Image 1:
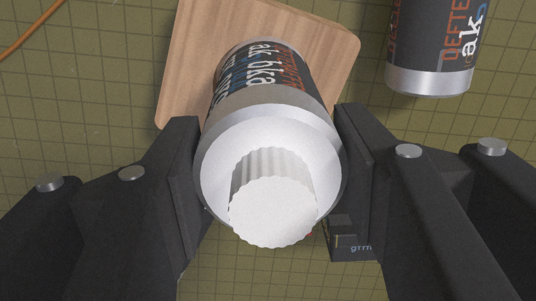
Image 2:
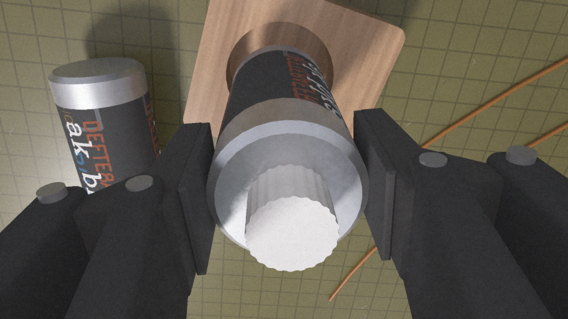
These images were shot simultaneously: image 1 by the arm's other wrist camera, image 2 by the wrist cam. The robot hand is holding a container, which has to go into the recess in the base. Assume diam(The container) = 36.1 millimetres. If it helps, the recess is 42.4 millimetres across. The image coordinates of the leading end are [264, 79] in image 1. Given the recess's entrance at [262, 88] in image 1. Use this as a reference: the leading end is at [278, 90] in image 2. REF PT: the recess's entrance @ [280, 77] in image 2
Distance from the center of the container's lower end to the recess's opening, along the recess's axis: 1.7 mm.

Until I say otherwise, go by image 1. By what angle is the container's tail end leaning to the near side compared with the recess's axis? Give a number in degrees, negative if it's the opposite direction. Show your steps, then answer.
Leading end at [264, 79]
50 mm back along its center line: [267, 129]
If it were straight, that would be at [268, 129]
The difference has a component of 0.0 px to the near side
At about 3.08 px/mm, that's 0.0 / 3.08 = 0.0 mm
Its tail end leans asin(0.0 / 50) = 0° that way
Final answer: 0
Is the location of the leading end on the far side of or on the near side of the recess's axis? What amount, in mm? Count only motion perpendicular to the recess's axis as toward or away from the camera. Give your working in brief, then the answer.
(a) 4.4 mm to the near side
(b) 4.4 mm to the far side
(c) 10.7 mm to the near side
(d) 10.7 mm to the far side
Image 1: leading end at [264, 79], recess at [262, 88]
Image 2: leading end at [278, 90], recess at [280, 77]
Let g be the gap along the axis, d the offset away from image 1's camera, and s the offset to the right in image 1
s ≈ 1.0 mm
In image 1 it looks -3.7 mm out along the axis: 0.31 g + 0.95 d - 0.01 s = -3.7
In image 2 it looks 4.7 mm out along the axis: 0.28 g - 0.96 d - 0.02 s = 4.7
Solving: g = 1.7 mm, d = -4.4 mm
Final answer: a
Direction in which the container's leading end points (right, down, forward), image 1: [-0.03, -0.47, 0.88]
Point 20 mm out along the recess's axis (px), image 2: [281, 93]
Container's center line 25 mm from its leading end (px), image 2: [280, 112]
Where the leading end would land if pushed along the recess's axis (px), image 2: [278, 88]
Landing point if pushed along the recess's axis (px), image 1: [264, 78]
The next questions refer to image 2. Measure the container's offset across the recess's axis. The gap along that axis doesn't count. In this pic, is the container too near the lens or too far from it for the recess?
Too far
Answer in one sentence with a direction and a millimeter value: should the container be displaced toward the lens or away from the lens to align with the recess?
It should be displaced 4.4 mm toward the lens.
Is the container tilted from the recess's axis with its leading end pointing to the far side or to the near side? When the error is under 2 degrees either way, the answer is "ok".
ok
